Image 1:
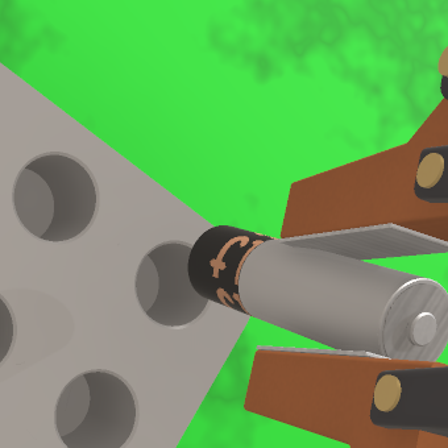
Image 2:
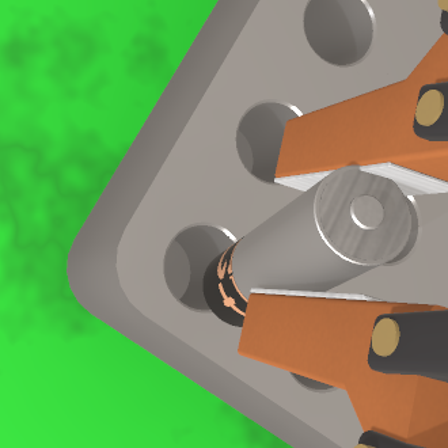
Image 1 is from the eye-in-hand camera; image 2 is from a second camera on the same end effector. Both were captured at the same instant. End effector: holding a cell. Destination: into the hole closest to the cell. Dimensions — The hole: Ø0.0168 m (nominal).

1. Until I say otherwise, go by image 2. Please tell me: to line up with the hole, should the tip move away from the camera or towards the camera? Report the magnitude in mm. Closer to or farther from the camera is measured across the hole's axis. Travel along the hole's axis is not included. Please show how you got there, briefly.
Image 2: tip at (239, 288), hole at (205, 267)
Image 1: tip at (219, 262), hole at (175, 284)
Let g be the gap along the axis, d the offset away from image 2's camera, and s the offset downward in image 2
s ≈ 4.3 mm
In image 2 it looks 5.8 mm out along the axis: 0.43 g + 0.9 d - 0.02 s = 5.8
In image 1 it looks 8.0 mm out along the axis: 0.44 g - 0.9 d - 0.06 s = 8.0
Solving: g = 16.3 mm, d = -1.2 mm
Final answer: 1.2 mm away
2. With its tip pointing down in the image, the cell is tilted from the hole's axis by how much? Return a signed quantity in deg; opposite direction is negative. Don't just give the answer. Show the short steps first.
Tip at (239, 288)
50 mm back along its center line: (364, 213)
If it were straight, that would be at (408, 283)
The difference has a component of 71.8 px up in the image
At about 7.38 px/mm, that's 71.8 / 7.38 = 9.7 mm
Its tail end leans asin(9.7 / 50) = 11° that way, so its tip points down in the image
Final answer: 11
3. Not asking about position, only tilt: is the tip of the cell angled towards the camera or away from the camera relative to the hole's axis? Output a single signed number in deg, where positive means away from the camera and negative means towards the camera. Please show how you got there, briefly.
Tip at (239, 288)
50 mm back along its center line: (364, 213)
If it were straight, that would be at (408, 283)
The difference has a component of 33.3 px towards the camera
At about 6.31 px/mm, that's 33.3 / 6.31 = 5.3 mm
Its tail end leans asin(5.3 / 50) = 6° that way, so its tip points away from the camera
Final answer: 6
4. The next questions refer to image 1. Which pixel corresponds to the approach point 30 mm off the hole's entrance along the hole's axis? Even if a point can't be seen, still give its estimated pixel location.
(251, 287)
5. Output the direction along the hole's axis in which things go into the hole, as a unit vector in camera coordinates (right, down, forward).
[-0.35, 0.02, 0.94]
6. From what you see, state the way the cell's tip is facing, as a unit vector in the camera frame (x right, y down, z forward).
[-0.45, -0.18, 0.88]
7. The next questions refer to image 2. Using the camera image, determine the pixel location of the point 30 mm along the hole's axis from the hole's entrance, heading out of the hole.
(280, 261)
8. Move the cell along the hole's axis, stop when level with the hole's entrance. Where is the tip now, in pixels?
(201, 289)
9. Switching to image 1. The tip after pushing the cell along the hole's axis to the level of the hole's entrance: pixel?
(179, 263)
